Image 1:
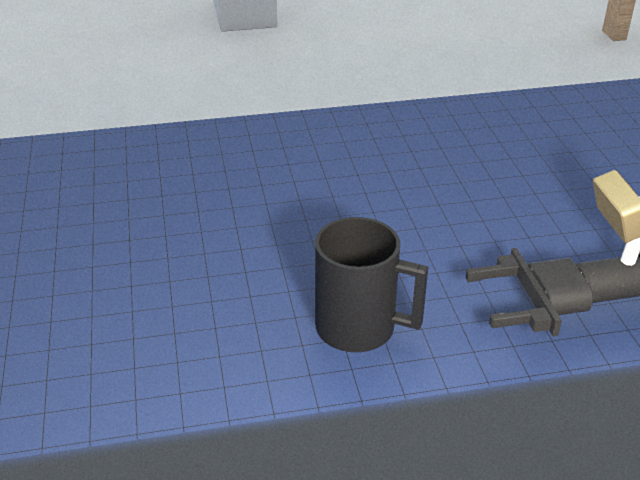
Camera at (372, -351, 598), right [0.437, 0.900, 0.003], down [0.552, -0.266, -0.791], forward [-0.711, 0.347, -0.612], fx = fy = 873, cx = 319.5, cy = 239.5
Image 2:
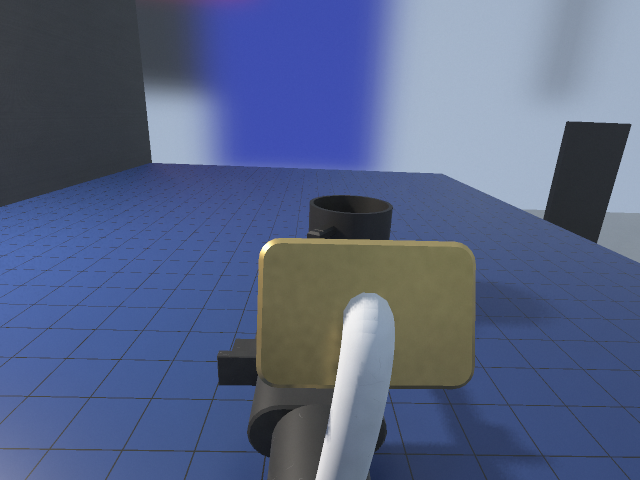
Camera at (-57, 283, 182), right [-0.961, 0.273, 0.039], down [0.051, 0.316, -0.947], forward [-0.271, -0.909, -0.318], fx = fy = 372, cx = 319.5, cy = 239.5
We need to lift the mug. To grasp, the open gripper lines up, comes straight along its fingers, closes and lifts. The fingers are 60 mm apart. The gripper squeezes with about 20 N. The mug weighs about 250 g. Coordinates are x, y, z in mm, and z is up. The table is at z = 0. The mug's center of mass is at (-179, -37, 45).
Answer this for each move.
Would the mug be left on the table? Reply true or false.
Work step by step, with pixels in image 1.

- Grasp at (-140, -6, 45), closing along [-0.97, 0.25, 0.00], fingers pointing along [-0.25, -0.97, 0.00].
Open fingertips: (401, 286) and (419, 328)
Their height above the table: 45 mm
Way in: clear.
The fingers overlap it by 15 mm from their tips.
Width at the pads: 14 mm
Once gripped, the pads press on it head-on.
Weight: about 250 g
Center of mass: (362, 291)
The pads can hold that.
Answer: false
